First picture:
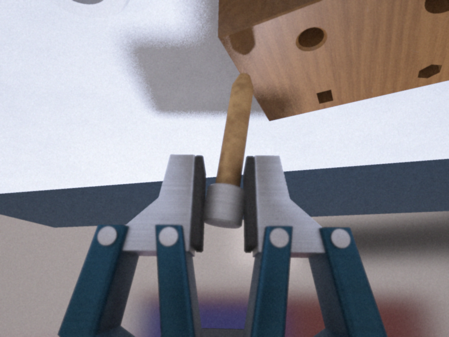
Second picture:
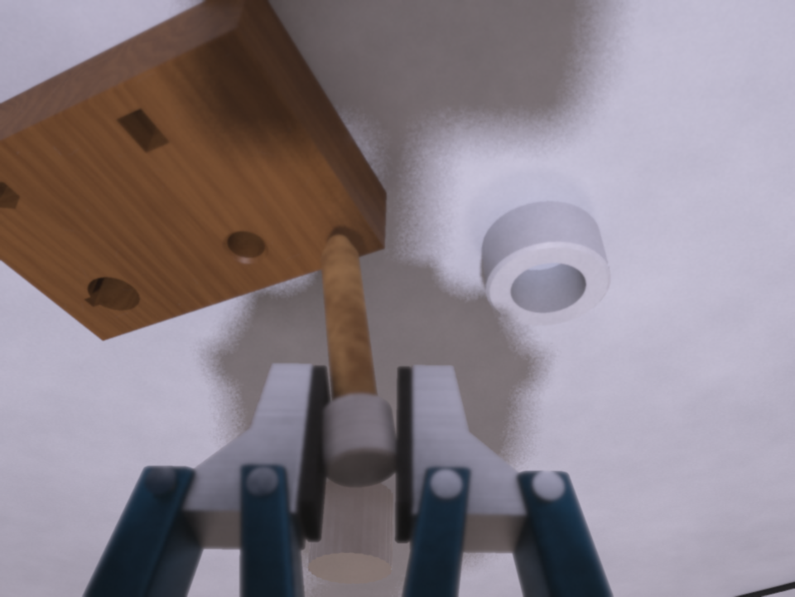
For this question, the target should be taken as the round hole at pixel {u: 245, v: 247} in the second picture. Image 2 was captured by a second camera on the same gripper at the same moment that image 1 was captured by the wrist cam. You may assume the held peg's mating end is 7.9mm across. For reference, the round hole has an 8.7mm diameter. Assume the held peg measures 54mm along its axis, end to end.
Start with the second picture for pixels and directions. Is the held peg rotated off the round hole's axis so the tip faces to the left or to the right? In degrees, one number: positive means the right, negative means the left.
-7

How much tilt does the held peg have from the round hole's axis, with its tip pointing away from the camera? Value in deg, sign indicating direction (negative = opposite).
3

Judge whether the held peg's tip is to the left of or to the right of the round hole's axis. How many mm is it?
19.8 mm right

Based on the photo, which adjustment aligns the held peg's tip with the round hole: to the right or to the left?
Left

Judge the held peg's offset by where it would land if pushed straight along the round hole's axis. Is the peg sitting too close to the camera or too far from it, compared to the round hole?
Too close
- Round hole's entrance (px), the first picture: [311, 39]
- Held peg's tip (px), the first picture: [244, 77]
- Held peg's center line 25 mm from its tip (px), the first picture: [235, 137]
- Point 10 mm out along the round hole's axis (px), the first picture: [314, 62]
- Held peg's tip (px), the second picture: [338, 242]
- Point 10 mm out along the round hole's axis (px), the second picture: [238, 279]
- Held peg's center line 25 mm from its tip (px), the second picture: [347, 332]
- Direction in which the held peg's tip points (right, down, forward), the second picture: [-0.13, -0.73, 0.67]
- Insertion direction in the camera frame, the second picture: [0.01, -0.75, 0.66]
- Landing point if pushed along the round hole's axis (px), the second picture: [340, 217]
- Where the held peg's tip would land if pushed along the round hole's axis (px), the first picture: [244, 60]

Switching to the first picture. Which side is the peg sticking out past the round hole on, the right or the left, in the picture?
left

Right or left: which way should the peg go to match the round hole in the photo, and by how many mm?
Right, 24.0 mm
